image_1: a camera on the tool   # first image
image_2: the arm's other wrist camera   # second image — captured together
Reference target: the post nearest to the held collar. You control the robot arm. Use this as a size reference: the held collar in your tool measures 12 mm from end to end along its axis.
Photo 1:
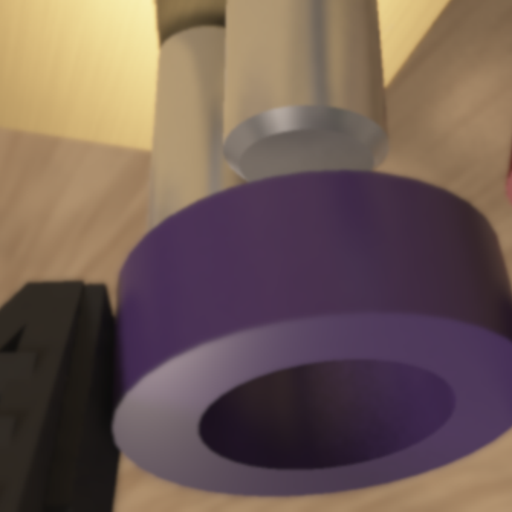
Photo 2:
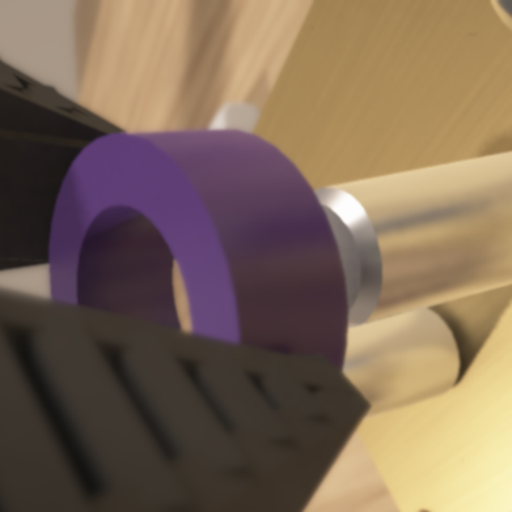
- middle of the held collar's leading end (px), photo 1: [310, 286]
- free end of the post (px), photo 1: [306, 165]
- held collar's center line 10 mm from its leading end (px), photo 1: [323, 392]
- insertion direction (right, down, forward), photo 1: [-0.02, -0.86, 0.51]
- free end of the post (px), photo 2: [323, 261]
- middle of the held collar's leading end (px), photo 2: [230, 294]
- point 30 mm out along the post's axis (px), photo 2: [60, 322]
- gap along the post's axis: 11 mm
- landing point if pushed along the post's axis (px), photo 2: [320, 272]
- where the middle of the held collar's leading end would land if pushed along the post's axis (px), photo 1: [307, 173]
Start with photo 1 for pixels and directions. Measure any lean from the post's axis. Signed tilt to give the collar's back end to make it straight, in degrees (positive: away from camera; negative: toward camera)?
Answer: +8°
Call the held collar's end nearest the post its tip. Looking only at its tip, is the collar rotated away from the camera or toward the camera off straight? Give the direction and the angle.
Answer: Away from the camera, 8°
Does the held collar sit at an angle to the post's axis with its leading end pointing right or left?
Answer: left
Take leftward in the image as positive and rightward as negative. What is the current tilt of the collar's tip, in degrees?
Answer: 5°
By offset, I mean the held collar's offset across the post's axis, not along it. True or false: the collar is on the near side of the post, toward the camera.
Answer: False
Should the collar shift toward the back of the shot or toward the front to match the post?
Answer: Toward the front
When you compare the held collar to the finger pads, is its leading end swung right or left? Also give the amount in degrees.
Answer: left, 5 deg
